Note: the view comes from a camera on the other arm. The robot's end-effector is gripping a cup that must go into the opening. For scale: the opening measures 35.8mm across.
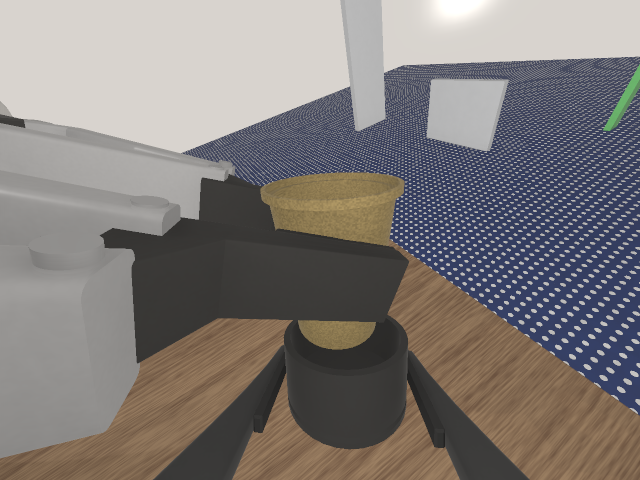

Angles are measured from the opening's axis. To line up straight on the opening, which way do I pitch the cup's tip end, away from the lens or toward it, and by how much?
Toward the lens, 14°
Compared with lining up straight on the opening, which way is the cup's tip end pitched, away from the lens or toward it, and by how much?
Away from the lens, 14°
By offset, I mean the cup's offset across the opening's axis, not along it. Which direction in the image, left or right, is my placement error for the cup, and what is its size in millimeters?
Left, 2 mm
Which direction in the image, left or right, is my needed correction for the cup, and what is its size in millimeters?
Right, 2 mm
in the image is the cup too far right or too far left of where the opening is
too far left
